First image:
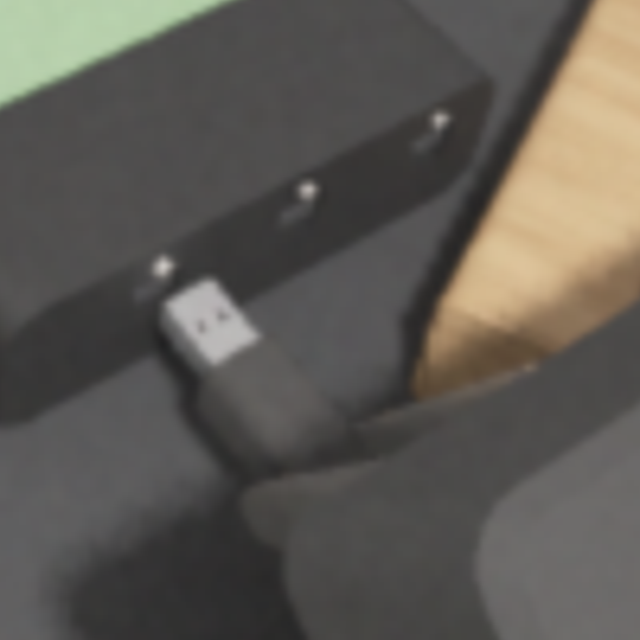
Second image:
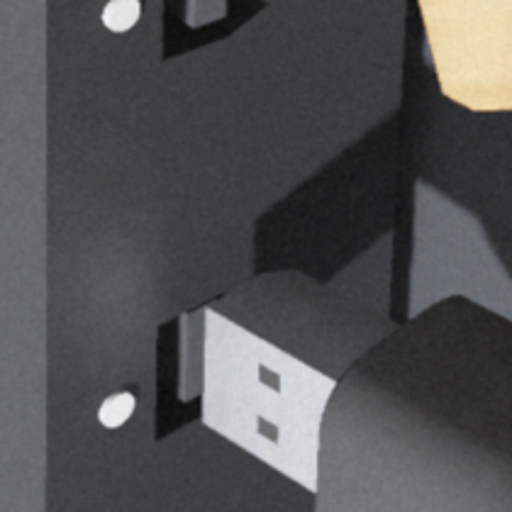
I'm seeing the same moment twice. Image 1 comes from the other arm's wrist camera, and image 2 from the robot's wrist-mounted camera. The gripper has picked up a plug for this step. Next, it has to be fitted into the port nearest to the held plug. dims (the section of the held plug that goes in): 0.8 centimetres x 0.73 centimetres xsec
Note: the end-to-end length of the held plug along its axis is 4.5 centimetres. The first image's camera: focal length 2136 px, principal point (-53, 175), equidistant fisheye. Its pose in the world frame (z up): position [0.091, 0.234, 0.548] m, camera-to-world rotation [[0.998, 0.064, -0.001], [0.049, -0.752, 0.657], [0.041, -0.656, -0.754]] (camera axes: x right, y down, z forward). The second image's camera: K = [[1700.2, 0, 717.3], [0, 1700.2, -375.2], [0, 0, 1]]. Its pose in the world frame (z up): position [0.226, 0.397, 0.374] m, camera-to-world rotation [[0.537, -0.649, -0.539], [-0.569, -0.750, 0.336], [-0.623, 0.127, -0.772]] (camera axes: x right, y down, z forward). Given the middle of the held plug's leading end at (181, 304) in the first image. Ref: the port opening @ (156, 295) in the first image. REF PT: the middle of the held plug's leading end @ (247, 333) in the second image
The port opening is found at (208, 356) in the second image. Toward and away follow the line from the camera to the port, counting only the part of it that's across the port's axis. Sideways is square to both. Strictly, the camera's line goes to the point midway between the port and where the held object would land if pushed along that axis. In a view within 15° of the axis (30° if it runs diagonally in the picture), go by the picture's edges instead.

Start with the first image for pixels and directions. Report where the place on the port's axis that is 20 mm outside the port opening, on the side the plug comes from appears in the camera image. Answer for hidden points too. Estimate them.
(245, 395)
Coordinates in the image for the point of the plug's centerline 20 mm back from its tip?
(268, 412)
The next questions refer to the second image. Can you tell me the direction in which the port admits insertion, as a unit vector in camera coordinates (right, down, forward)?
[-0.78, -0.22, 0.59]
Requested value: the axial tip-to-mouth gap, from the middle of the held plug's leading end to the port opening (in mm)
3
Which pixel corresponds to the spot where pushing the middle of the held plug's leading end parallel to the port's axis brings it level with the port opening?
(222, 314)
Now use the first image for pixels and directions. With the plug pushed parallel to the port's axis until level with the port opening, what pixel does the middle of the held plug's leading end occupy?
(170, 292)
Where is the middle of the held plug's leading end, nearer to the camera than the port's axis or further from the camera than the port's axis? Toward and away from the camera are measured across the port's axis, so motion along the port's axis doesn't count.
further
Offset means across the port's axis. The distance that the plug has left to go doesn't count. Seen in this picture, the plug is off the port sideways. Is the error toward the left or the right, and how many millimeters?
Toward the right, 2 mm
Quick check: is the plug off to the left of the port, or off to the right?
It's off to the right.
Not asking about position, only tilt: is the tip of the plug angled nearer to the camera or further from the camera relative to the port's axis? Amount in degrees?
6° nearer
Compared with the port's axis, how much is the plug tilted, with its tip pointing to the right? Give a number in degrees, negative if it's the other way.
3
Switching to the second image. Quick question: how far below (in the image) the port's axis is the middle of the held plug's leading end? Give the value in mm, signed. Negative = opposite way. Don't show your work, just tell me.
-2
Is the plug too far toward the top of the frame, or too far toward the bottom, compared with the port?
Too far toward the top
